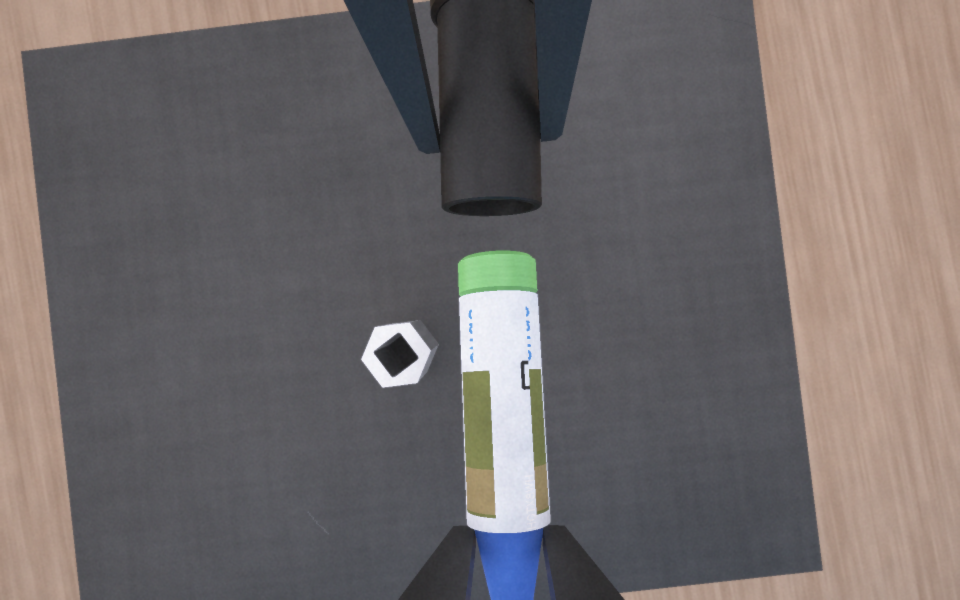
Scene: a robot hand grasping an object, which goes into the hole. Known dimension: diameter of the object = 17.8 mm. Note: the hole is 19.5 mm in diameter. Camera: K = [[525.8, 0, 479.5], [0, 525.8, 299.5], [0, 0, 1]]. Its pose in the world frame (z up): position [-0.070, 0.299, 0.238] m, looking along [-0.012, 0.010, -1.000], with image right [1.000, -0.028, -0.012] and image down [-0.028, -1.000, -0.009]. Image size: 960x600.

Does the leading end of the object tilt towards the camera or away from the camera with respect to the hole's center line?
away

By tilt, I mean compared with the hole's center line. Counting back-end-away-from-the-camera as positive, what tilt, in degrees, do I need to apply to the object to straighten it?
8 degrees

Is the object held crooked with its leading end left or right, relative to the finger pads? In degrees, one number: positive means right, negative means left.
-1

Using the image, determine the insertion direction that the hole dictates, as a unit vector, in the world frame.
[0.00, 1.00, 0.00]

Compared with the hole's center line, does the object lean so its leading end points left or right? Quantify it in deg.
left, 1°

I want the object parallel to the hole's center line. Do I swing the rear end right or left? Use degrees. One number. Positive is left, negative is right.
1

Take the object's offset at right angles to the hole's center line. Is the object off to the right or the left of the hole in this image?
The right

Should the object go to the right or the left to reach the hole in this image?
The left

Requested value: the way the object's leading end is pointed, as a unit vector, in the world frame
[-0.01, 0.99, -0.14]

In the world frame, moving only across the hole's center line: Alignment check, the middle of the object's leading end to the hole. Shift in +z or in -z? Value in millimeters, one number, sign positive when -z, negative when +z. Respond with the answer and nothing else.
0

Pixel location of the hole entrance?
[491, 208]

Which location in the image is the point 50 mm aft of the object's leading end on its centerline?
[506, 485]

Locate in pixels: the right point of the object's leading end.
[530, 257]

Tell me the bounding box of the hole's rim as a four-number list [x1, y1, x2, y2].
[449, 199, 534, 215]

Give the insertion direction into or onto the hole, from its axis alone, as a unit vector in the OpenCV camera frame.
[-0.02, -1.00, 0.01]

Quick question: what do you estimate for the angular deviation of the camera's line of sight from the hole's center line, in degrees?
80°

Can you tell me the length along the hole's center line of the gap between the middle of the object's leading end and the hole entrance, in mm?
12 mm

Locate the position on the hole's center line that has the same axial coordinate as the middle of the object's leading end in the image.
[492, 259]

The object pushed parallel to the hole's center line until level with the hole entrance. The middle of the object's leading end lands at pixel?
[495, 208]

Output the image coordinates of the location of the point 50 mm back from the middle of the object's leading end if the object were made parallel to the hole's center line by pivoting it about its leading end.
[501, 477]
